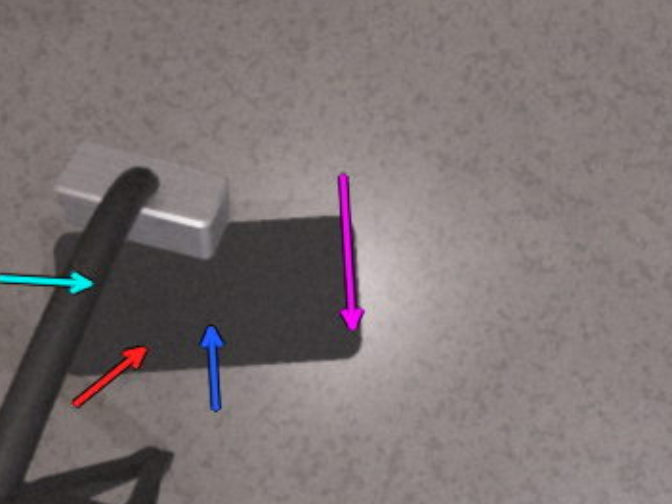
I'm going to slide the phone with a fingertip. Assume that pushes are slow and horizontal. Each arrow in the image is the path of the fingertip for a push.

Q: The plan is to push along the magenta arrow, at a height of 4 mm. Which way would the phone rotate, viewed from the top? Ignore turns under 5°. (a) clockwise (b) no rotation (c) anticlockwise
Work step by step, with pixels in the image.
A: The push goes from [343, 176] to [352, 326].
In the image, it goes mostly down.
The center of mass is at [209, 295].
The push's line passes right of the center of mass.
Pushing down, right of the center of mass, turns it clockwise.
Answer: a
